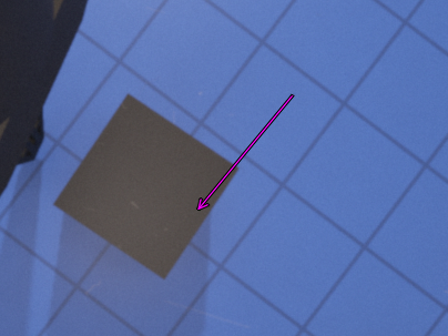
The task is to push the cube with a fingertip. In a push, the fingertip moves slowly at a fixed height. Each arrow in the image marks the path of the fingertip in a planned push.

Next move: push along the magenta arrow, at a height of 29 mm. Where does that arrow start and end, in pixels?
From (292, 95) to (198, 208)

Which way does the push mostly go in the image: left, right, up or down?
down

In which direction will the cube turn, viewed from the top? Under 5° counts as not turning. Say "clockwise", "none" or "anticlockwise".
clockwise
